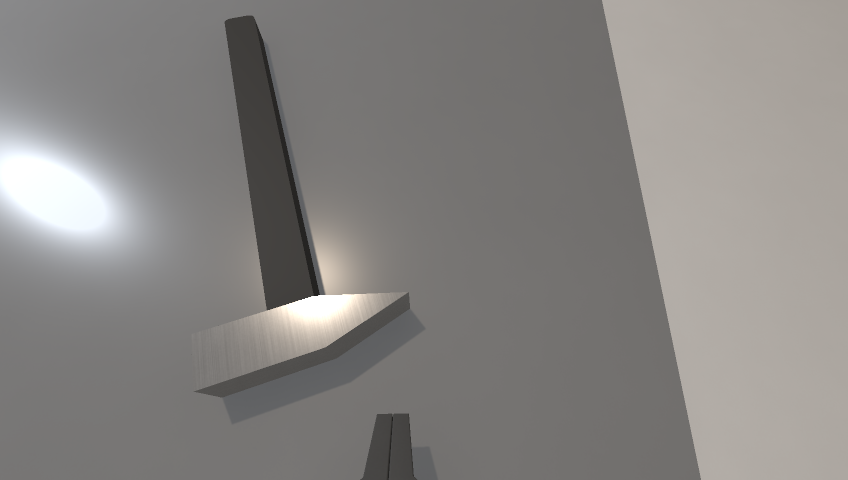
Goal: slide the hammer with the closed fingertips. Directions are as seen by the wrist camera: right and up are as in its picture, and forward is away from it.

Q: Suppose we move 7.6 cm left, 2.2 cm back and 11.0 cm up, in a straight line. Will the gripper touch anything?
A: No.
